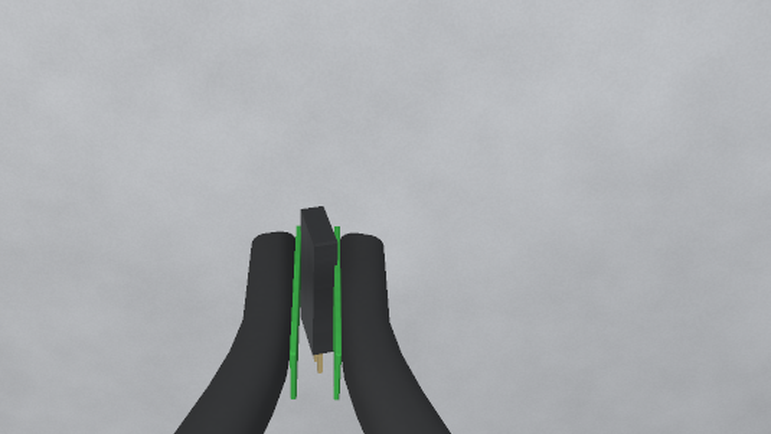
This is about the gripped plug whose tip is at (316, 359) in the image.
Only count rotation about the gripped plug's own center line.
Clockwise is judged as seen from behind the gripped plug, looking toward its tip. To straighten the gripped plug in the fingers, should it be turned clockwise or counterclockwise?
Clockwise

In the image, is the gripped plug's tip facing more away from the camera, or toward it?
Away

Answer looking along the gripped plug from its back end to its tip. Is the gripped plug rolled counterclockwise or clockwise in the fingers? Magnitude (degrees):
Counterclockwise, 14°

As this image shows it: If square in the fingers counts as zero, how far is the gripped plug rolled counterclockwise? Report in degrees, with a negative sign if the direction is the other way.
14
